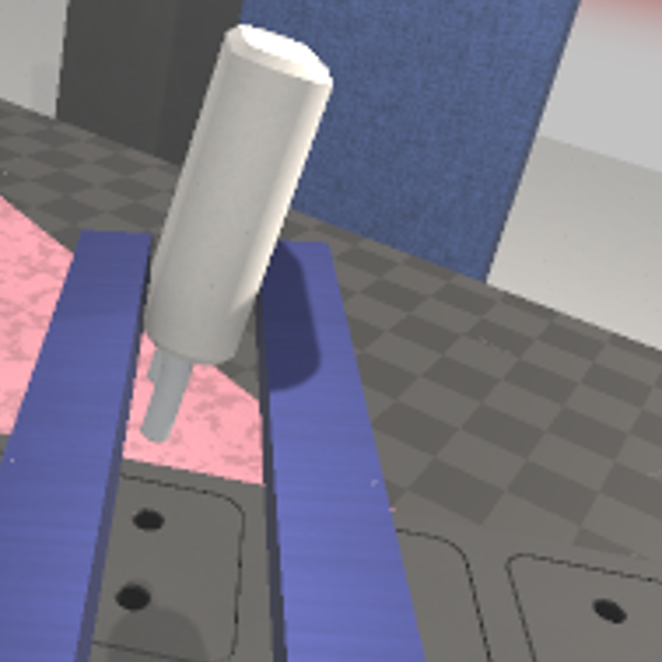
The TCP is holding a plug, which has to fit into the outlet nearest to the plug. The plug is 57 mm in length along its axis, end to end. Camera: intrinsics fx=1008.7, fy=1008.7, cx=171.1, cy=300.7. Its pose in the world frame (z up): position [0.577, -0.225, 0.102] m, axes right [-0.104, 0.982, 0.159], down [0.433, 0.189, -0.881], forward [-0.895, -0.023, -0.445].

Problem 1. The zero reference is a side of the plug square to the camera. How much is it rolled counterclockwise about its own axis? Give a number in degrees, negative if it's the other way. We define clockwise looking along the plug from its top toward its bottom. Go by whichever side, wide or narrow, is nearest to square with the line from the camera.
6

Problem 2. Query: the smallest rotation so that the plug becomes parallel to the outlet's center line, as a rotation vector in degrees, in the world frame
[7, 7, 0]

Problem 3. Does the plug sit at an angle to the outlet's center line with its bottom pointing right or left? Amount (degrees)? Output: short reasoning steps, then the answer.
Bottom at (156, 407)
50 mm back along its center line: (262, 95)
If it were straight, that would be at (214, 91)
The difference has a component of 48.7 px right
At about 7.41 px/mm, that's 48.7 / 7.41 = 6.6 mm
Its top leans asin(6.6 / 50) = 8° that way, so its bottom points left
Answer: Left, 8°

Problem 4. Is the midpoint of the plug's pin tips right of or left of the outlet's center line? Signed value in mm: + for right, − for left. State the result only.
-1.8

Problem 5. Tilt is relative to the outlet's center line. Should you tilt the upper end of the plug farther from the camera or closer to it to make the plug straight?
closer

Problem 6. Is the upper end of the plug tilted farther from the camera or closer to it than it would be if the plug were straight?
farther

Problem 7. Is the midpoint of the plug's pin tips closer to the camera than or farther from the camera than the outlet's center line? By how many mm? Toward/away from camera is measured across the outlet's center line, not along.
Farther, 4.2 mm

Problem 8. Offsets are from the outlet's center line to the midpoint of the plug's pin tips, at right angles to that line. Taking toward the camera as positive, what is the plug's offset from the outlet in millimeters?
-4.2 mm

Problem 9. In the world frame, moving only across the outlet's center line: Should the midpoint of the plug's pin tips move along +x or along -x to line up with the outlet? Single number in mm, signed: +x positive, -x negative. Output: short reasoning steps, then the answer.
Move right ≈ 1.8 mm, along [-0.01, 1.00, 0.00]
Move farther from the camera ≈ -4.2 mm, along [-1.00, -0.01, 0.00]
x: 1.8 × -0.01 + -4.2 × -1.0 = 4.2 mm
Answer: 4.2

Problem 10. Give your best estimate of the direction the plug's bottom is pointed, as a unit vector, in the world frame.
[0.11, -0.13, -0.98]

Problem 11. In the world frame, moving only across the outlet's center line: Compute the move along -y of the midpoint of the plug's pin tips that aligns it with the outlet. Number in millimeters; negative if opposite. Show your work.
Move right ≈ 1.8 mm, along [-0.01, 1.00, 0.00]
Move farther from the camera ≈ -4.2 mm, along [-1.00, -0.01, 0.00]
y: 1.8 × 1.0 + -4.2 × -0.01 = 1.8 mm
Answer: -1.8

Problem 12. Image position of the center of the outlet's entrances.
(140, 556)

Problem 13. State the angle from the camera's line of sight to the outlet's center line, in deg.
49°

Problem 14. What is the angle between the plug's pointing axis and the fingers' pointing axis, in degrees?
96°

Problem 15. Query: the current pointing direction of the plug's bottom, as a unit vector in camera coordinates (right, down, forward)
[-0.30, 0.89, 0.34]

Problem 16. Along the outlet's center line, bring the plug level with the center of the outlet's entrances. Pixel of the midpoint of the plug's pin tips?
(132, 537)
